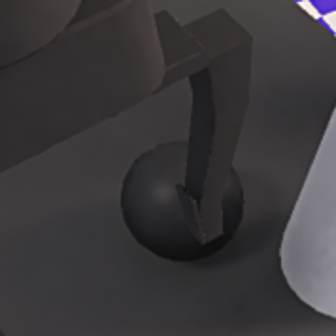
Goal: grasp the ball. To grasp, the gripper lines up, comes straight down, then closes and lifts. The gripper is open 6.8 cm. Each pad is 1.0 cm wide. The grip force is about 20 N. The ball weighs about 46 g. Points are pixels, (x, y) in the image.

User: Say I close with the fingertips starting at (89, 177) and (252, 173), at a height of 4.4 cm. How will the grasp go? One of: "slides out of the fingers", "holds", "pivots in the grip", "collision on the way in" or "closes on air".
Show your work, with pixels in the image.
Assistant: Way in: clear.
The fingers overlap it by 0.9 cm from their tips.
They meet a corner or a slope.
That's too steep for friction to hold.
Answer: slides out of the fingers
